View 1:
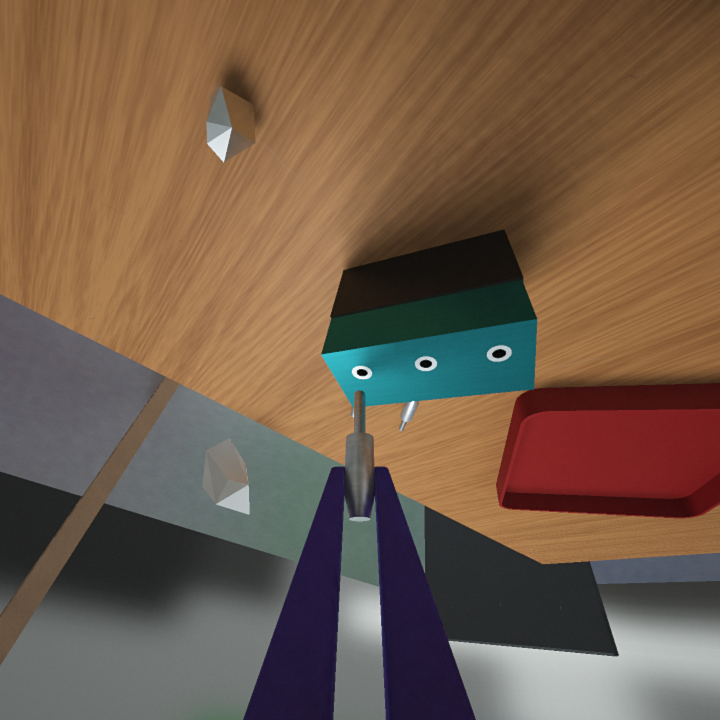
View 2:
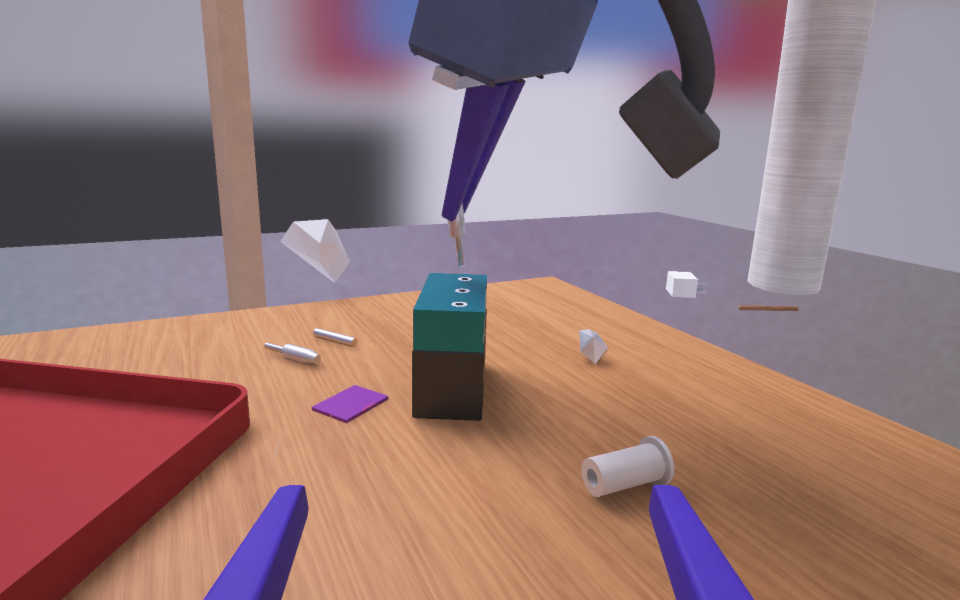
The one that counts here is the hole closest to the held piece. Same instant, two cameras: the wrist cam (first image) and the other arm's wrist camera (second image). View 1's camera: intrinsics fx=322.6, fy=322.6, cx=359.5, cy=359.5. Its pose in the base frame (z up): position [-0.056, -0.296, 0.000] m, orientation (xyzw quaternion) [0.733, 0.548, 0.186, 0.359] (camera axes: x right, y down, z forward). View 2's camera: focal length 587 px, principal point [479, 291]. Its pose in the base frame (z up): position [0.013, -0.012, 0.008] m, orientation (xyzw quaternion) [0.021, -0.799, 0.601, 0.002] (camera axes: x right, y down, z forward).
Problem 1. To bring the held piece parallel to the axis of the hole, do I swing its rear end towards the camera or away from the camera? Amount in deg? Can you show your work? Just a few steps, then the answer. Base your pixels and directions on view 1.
Tip at [359, 392]
30 mm back along its center line: [359, 474]
If it were straight, that would be at [347, 470]
The difference has a component of 3.4 px away from the camera
At about 1.35 px/mm, that's 3.4 / 1.35 = 2.5 mm
Its rear end leans asin(2.5 / 30) = 5° that way, so its tip points towards the camera
Final answer: Towards, 5 deg
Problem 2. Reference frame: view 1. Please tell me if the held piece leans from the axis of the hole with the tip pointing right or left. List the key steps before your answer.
Tip at [359, 392]
30 mm back along its center line: [359, 474]
If it were straight, that would be at [347, 470]
The difference has a component of 12.6 px right
At about 3.24 px/mm, that's 12.6 / 3.24 = 3.9 mm
Its rear end leans asin(3.9 / 30) = 7° that way, so its tip points left
Final answer: Left
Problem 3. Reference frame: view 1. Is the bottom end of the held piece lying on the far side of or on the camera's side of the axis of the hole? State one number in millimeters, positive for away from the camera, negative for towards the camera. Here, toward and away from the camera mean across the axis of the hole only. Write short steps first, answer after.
View 1: tip at [359, 392], hole at [362, 372]
View 2: tip at [461, 265], hole at [464, 279]
Let g be the gap along the axis, d the offset away from view 1's camera, and s the offset to the right in view 1
s ≈ 0.3 mm
In view 1 it looks 7.2 mm out along the axis: 0.76 g + 0.65 d = 7.2
In view 2 it looks -2.1 mm across the axis (right is positive): -0.89 d - 0.46 s = -2.1
Solving: g = 7.6 mm, d = 2.2 mm
Final answer: 2.2
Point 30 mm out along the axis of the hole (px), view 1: [350, 444]
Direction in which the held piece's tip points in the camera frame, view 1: [0.00, -0.80, 0.61]
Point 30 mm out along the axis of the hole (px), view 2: [466, 226]
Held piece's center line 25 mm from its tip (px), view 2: [456, 222]
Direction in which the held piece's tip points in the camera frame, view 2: [0.10, 0.93, 0.35]
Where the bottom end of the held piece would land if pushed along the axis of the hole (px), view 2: [461, 278]
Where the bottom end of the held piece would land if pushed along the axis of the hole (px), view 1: [362, 376]
